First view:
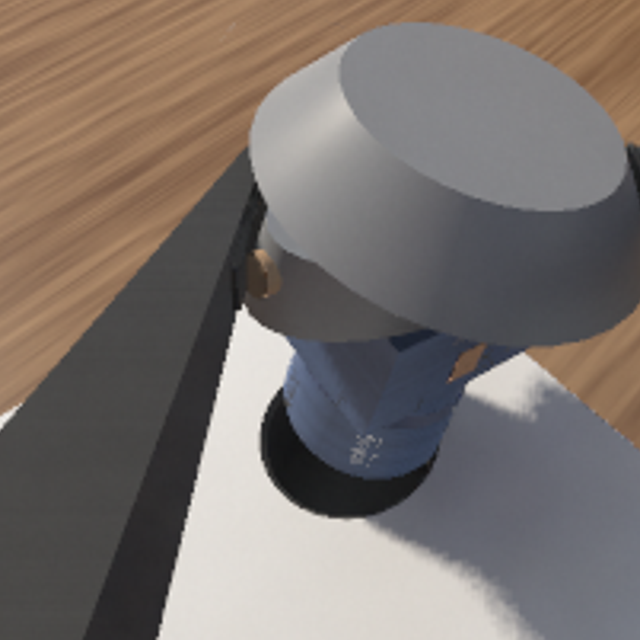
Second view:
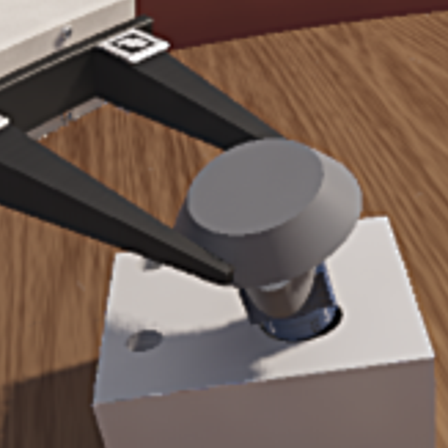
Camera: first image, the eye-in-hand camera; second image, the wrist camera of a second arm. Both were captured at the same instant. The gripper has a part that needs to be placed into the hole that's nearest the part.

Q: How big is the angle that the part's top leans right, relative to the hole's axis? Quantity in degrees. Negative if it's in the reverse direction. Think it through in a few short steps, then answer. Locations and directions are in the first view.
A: Leading end at (362, 406)
50 mm back along its center line: (473, 130)
If it were straight, that would be at (354, 133)
The difference has a component of 120.8 px right
At about 8.04 px/mm, that's 120.8 / 8.04 = 15.0 mm
Its top leans asin(15.0 / 50) = 17° that way, so its leading end points left
Answer: +17
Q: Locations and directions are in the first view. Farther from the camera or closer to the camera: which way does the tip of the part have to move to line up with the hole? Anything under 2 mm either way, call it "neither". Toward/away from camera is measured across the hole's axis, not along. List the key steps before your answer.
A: The first view: leading end at (362, 406), hole at (350, 431)
The second view: leading end at (298, 310), hole at (301, 317)
Let g be the gap along the axis, d the offset away from the first view's camera, and s the offset to the right in the first view
s ≈ 1.9 mm
In the first view it looks 3.1 mm out along the axis: 0.59 g + 0.81 d - 0.01 s = 3.1
In the second view it looks 2.2 mm out along the axis: 0.84 g - 0.33 d - 0.44 s = 2.2
Solving: g = 4.0 mm, d = 0.9 mm
Answer: neither
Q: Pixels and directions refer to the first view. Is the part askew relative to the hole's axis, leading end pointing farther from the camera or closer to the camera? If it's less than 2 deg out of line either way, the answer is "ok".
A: Closer
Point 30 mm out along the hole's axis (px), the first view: (344, 282)
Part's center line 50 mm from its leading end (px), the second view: (258, 194)
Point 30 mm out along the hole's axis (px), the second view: (290, 233)
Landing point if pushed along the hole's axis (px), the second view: (300, 321)
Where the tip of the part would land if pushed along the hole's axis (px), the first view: (363, 424)
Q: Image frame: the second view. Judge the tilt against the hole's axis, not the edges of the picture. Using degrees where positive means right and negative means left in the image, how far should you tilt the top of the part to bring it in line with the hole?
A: 8°
